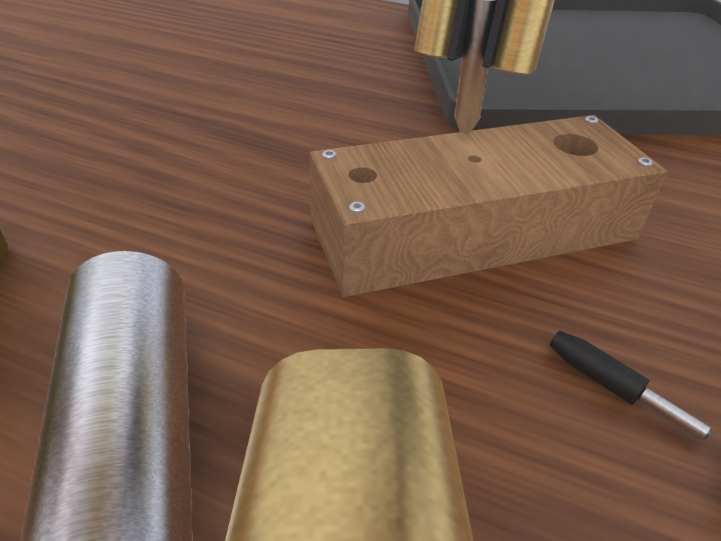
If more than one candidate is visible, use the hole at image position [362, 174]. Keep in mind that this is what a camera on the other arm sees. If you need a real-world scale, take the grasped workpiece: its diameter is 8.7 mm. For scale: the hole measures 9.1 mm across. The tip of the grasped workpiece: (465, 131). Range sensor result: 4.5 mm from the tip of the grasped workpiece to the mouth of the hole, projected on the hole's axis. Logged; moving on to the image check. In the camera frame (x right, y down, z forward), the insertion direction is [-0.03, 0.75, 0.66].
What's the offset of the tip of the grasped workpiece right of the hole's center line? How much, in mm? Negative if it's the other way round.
+32
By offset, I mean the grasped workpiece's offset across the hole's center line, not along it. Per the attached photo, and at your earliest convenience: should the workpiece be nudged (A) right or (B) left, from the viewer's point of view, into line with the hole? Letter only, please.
B
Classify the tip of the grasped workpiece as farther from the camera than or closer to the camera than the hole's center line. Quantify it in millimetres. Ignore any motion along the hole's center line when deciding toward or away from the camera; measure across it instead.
27 mm farther
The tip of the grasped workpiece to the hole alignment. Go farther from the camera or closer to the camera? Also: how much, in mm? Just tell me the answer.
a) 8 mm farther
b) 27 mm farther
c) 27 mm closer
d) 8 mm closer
c
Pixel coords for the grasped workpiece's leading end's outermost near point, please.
(465, 133)
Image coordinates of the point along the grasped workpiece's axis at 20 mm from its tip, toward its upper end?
(473, 74)
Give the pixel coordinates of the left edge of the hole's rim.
(348, 173)
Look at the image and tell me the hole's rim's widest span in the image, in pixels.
28
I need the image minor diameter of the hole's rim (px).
15
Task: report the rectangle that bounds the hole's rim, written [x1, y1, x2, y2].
[348, 167, 376, 182]
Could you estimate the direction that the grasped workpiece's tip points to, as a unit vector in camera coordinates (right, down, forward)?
[-0.02, 0.75, 0.66]
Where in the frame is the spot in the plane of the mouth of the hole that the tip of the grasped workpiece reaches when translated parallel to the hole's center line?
(463, 142)
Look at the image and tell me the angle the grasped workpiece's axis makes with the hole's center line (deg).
1
